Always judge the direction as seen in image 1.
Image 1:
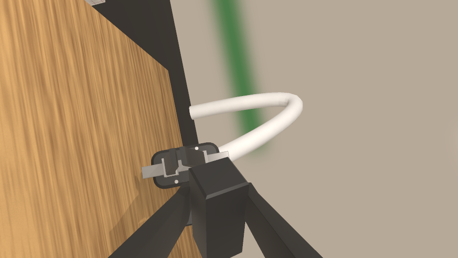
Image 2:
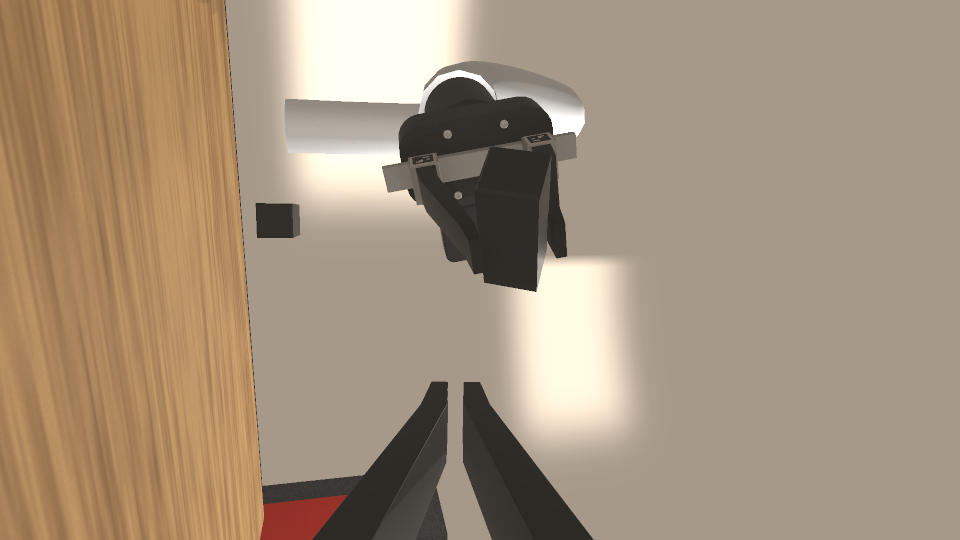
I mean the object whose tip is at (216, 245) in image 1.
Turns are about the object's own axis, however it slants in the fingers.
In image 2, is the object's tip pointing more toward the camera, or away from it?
Toward
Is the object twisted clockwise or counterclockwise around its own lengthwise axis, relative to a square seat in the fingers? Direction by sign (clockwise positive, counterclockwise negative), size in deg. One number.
-25
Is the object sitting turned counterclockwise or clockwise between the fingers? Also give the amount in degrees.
Counterclockwise, 25°
